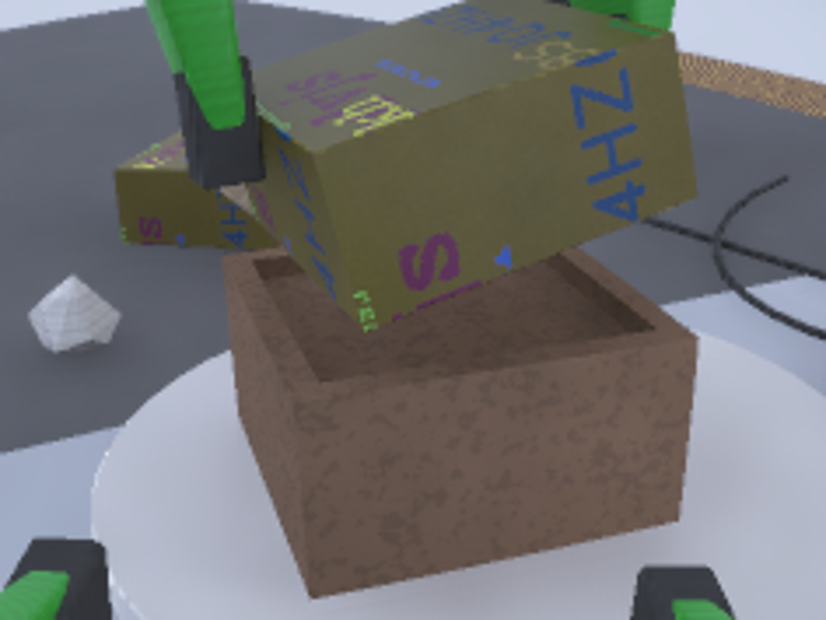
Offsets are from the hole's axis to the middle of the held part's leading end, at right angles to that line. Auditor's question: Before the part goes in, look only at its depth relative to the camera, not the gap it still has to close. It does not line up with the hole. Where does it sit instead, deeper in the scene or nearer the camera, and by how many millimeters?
Nearer the camera, 9.5 mm

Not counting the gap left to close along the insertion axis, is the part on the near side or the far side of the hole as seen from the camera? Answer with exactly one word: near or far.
near

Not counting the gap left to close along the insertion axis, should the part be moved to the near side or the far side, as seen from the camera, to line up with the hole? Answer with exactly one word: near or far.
far

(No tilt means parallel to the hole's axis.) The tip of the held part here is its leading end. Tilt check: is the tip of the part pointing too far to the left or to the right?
right

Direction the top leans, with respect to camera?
Toward the camera.

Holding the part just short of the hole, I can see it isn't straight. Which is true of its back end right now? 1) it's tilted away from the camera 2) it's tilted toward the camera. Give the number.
2

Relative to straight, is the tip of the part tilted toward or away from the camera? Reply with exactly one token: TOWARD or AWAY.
AWAY

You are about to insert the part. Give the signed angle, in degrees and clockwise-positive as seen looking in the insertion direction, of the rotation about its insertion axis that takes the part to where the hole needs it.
+5°

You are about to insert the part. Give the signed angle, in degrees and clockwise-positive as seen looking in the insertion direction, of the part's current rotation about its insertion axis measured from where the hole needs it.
-5°

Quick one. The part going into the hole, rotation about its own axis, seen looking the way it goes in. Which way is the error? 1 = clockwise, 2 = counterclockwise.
2

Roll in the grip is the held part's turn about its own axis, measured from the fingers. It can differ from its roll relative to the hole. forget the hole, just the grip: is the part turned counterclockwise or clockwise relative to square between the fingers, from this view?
counterclockwise

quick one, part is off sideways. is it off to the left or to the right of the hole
to the right
